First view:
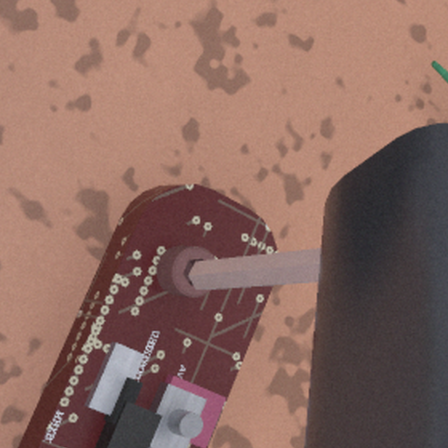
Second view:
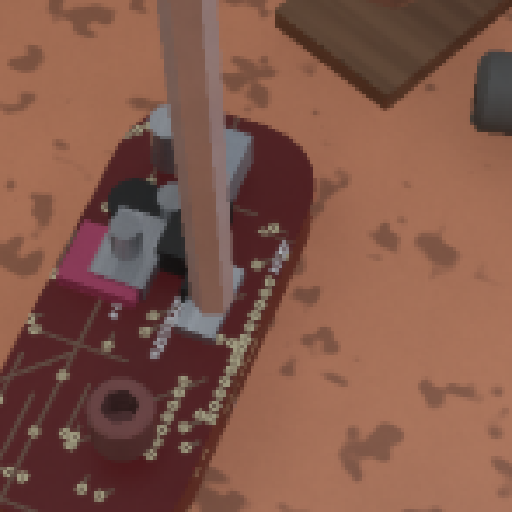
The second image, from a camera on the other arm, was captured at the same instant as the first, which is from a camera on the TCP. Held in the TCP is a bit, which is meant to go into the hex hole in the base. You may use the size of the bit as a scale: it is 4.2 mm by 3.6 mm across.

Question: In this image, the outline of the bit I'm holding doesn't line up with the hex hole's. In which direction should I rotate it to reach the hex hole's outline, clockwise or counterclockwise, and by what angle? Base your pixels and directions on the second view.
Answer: Counterclockwise, 7°.
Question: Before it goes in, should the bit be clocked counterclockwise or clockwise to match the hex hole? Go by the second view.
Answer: counterclockwise
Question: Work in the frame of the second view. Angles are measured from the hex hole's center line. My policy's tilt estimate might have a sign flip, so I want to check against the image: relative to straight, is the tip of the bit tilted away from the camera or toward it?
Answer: The tip is tilted away from the camera.
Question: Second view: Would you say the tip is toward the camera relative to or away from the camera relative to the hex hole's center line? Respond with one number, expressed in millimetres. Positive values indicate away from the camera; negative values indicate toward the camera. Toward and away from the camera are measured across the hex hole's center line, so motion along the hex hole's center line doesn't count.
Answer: -1
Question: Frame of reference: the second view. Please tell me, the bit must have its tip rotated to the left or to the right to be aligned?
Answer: To the left.
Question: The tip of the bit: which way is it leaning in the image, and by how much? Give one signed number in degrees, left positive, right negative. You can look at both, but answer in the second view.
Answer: -2°
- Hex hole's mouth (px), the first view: (196, 272)
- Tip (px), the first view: (201, 275)
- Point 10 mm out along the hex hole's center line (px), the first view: (227, 275)
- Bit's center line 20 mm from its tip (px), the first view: (284, 268)
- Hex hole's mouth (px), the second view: (119, 406)
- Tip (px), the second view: (212, 299)
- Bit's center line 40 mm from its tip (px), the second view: (191, 50)
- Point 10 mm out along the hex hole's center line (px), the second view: (114, 362)
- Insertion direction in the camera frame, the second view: [0.02, 0.46, 0.89]
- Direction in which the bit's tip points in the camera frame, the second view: [0.06, 0.38, 0.92]
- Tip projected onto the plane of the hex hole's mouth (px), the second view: (214, 407)
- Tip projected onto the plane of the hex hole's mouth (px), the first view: (131, 269)
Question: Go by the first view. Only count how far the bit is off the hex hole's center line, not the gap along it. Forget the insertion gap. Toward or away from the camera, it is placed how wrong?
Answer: Too much toward the camera
